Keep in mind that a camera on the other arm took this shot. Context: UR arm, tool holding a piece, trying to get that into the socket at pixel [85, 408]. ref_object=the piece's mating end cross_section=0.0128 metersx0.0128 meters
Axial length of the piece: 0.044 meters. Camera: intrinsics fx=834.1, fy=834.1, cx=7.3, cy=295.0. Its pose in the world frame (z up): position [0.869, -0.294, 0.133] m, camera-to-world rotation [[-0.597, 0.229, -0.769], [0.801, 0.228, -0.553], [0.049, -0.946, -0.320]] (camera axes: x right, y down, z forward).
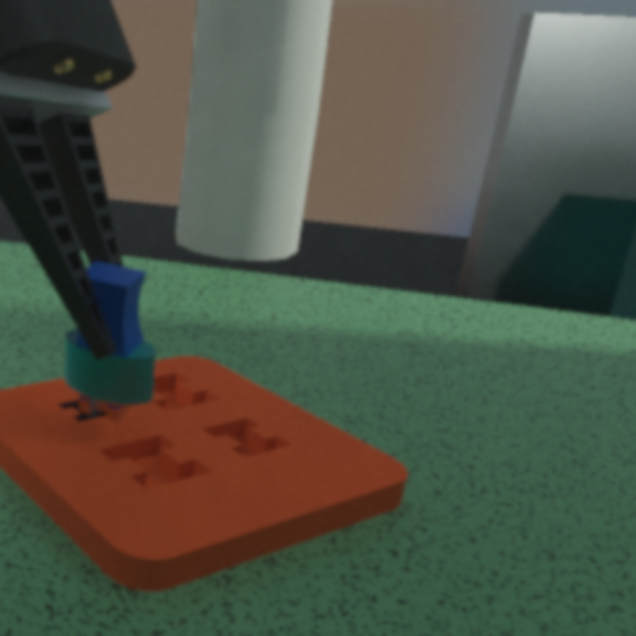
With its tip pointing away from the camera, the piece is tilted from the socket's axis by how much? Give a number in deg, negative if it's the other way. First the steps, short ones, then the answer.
Tip at x=107, y=407
30 mm back along its center line: x=110, y=318
If it were straight, that would be at x=116, y=315
The difference has a component of 3.3 px nearer to the camera
At about 1.15 px/mm, that's 3.3 / 1.15 = 2.9 mm
Its tail end leans asin(2.9 / 30) = 6° that way, so its tip points further from the camera
Answer: 6

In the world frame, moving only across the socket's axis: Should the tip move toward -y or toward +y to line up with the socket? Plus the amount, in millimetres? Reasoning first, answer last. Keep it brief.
Move to the right ≈ -6.8 mm, along [-0.48, 0.88, 0.00]
Move further from the camera ≈ 14.8 mm, along [-0.88, -0.48, 0.00]
y: -6.8 × 0.88 + 14.8 × -0.48 = -13.1 mm
Answer: 13.1 mm -y

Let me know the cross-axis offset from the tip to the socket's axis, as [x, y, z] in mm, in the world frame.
[-9.7, -13.1, 0.0]

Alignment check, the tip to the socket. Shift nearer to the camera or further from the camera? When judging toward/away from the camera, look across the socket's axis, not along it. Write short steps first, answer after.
Tip at x=107, y=407, socket at x=85, y=408
Gap along the axis ≈ 8.5 mm
Pushed straight in, it lands at x=105, y=432
Its miss has a component of 21.1 px nearer to the camera
Scale that way ≈ 1.43 px/mm
Offset = 21.1 / 1.43 = 14.8 mm
Answer: Further

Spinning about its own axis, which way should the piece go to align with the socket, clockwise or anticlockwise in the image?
It should go clockwise.

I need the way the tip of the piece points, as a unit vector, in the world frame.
[-0.11, 0.01, -0.99]

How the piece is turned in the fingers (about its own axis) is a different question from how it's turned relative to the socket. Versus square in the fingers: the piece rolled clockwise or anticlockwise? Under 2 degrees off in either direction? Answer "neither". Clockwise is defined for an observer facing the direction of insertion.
Clockwise

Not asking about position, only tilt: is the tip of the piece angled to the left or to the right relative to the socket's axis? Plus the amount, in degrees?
3 degrees right

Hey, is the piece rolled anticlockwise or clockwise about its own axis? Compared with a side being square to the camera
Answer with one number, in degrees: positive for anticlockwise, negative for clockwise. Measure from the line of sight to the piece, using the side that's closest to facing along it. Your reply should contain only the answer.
-26
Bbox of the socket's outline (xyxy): [58, 397, 113, 421]
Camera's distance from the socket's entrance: 27.5 cm
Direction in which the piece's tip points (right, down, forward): [0.02, 0.92, 0.40]
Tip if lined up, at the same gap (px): x=87, y=385
